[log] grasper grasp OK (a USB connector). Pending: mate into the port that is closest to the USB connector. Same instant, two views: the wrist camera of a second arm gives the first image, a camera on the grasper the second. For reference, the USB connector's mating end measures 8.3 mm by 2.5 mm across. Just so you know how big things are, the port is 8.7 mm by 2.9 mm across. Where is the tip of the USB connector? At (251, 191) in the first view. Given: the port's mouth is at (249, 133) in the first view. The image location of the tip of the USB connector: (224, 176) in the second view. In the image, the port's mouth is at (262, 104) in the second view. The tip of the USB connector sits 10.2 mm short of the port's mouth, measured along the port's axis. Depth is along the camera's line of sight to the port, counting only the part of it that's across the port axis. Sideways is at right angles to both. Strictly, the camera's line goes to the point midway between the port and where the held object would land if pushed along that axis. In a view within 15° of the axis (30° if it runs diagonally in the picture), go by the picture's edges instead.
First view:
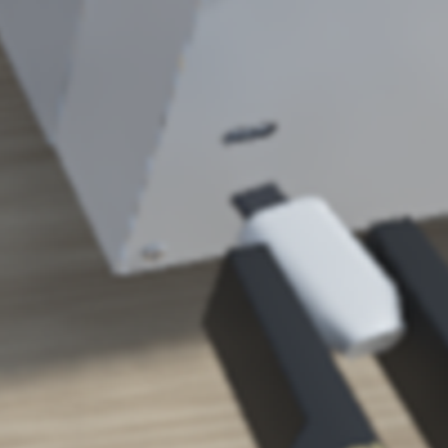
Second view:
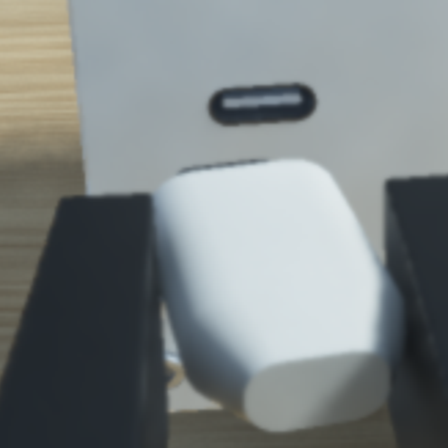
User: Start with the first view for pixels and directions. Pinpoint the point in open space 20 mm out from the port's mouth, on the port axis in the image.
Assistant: (302, 228)
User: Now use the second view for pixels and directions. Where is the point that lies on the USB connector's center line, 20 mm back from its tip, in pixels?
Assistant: (276, 295)
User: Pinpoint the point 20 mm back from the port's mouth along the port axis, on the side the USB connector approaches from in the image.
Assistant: (276, 213)
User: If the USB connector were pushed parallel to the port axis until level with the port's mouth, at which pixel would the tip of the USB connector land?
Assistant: (221, 123)
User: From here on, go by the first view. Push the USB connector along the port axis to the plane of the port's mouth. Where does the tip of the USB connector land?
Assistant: (225, 143)
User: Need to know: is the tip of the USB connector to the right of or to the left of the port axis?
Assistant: left
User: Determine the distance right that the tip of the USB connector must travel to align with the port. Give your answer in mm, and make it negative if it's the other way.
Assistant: +3.9
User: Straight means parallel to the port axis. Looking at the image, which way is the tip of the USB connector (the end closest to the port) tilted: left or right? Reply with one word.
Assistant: left
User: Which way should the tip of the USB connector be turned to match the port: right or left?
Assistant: Right
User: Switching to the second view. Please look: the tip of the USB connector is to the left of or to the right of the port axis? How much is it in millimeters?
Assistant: left, 3.7 mm
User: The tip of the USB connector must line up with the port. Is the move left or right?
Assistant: right
